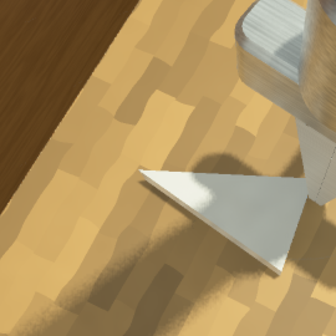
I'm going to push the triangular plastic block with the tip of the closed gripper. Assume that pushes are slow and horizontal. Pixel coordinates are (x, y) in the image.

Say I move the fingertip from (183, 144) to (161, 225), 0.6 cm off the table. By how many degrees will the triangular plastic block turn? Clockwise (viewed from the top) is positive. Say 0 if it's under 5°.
-33
